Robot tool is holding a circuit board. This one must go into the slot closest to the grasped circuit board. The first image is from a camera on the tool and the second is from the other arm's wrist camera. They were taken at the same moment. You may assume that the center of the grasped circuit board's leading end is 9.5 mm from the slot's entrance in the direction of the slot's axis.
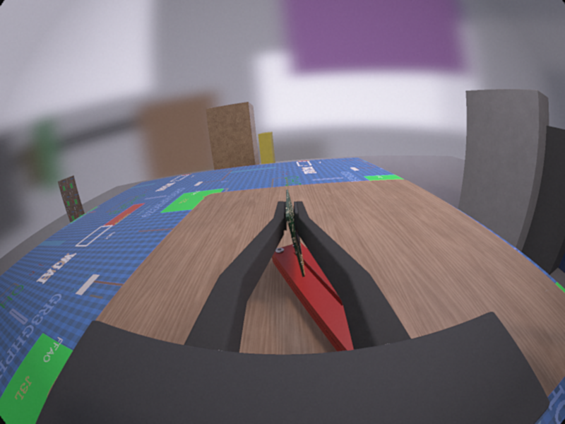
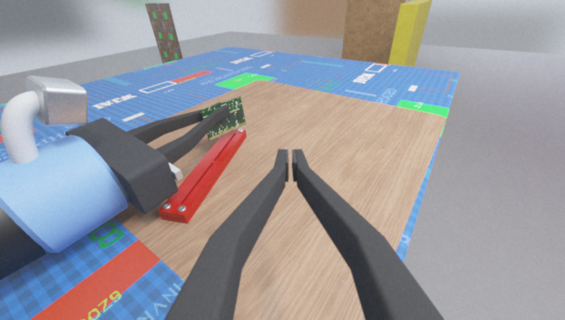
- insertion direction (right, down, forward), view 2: [0.03, 0.82, 0.57]
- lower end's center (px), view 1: [300, 251]
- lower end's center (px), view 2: [228, 132]
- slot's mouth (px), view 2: [225, 145]
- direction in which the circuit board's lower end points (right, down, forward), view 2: [0.13, 0.89, 0.43]

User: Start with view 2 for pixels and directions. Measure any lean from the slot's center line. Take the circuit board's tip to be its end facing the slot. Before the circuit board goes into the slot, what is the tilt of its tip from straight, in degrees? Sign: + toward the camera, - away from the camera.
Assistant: +10.1°

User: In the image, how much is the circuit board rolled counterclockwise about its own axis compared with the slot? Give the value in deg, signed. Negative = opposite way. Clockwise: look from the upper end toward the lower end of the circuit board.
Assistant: -22.7
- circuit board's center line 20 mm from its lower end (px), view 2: [225, 117]

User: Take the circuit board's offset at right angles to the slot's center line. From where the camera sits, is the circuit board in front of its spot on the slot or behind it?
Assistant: behind
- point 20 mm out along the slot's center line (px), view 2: [222, 131]
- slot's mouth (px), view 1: [315, 274]
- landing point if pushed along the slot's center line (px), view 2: [229, 138]
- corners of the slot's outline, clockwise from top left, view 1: [293, 252], [296, 251], [345, 303], [341, 305]
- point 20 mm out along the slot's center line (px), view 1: [315, 249]
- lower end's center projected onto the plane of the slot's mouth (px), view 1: [301, 262]

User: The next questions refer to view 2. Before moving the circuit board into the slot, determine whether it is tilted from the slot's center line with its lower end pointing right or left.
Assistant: right
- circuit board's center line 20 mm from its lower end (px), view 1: [293, 225]

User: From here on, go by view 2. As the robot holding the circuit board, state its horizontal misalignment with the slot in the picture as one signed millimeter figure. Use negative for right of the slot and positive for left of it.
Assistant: -6.9 mm
